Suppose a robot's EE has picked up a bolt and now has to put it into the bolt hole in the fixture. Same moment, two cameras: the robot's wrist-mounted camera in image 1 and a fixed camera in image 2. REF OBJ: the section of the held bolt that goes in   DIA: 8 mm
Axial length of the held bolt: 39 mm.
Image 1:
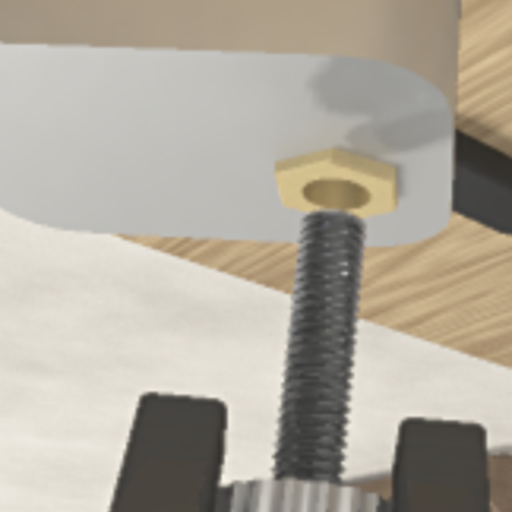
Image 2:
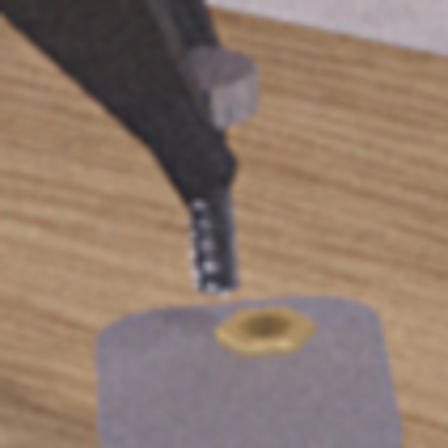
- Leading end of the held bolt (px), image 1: [334, 222]
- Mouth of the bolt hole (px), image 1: [336, 194]
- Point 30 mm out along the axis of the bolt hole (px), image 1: [311, 430]
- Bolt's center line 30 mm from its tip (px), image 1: [307, 481]
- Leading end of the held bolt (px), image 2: [217, 287]
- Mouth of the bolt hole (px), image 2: [265, 325]
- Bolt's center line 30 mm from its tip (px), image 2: [202, 120]
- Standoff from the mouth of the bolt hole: 7 mm
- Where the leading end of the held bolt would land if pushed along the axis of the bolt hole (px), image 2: [221, 326]
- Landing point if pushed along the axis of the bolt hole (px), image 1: [339, 167]

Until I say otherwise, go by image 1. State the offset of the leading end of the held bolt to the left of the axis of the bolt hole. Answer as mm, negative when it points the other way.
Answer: 0

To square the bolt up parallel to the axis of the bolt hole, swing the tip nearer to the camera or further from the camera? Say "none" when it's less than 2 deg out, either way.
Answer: none

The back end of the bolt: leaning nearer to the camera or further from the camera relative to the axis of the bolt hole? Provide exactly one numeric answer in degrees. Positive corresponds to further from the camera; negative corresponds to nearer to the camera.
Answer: 0.0

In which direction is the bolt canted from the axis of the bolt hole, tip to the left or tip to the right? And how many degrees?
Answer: 0.0 deg

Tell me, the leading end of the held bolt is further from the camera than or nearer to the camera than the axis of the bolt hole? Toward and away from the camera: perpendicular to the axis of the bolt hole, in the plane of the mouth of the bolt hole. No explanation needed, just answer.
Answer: Nearer

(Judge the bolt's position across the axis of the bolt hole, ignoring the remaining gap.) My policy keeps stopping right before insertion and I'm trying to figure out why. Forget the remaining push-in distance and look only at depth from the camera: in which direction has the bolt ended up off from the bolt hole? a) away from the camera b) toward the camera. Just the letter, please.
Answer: b

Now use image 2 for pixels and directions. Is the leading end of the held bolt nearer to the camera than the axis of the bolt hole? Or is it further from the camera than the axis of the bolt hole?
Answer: Further

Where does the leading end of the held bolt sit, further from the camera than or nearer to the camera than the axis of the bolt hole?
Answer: Further
